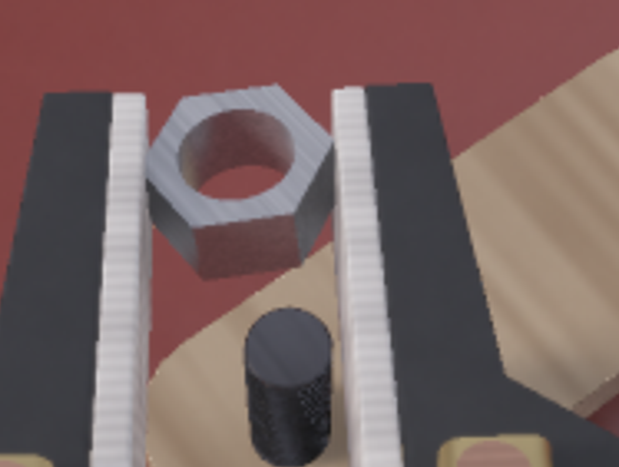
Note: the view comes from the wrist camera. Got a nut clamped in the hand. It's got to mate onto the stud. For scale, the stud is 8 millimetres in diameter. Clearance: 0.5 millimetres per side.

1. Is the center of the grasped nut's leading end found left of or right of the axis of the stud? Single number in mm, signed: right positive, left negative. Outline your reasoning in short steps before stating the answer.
Lower end at (246, 210), stud at (288, 346)
Gap along the axis ≈ 24.1 mm
Pushed straight on, it lands at (254, 334)
Its miss has a component of 33.8 px left
Scale that way ≈ 11.45 px/mm
Offset = 33.8 / 11.45 = 3.0 mm
Answer: -3.0
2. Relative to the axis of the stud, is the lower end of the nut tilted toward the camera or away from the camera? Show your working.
Lower end at (246, 210)
10 mm back along its center line: (231, 125)
If it were straight, that would be at (242, 148)
The difference has a component of 24.9 px away from the camera
At about 11.93 px/mm, that's 24.9 / 11.93 = 2.1 mm
Its rear end leans asin(2.1 / 10) = 12° that way, so its lower end points toward the camera
Answer: toward
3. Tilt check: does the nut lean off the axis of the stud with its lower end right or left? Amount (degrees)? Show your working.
Lower end at (246, 210)
10 mm back along its center line: (231, 125)
If it were straight, that would be at (242, 148)
The difference has a component of 10.7 px left
At about 13.64 px/mm, that's 10.7 / 13.64 = 0.8 mm
Its rear end leans asin(0.8 / 10) = 5° that way, so its lower end points right
Answer: right, 5°
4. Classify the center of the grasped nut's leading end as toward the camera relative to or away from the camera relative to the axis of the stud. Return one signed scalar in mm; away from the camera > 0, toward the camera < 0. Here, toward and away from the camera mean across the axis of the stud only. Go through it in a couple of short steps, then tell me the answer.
Lower end at (246, 210), stud at (288, 346)
Gap along the axis ≈ 24.1 mm
Pushed straight on, it lands at (254, 334)
Its miss has a component of 13.6 px away from the camera
Scale that way ≈ 10.66 px/mm
Offset = 13.6 / 10.66 = 1.3 mm
Answer: 1.3
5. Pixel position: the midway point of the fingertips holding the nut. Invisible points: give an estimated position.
(241, 156)
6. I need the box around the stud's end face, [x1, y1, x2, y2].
[244, 306, 332, 388]
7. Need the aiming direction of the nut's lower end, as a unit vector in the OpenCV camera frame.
[0.06, 0.70, 0.71]
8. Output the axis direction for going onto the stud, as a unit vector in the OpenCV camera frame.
[-0.04, 0.54, 0.84]
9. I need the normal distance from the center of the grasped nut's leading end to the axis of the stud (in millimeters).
3.2 mm
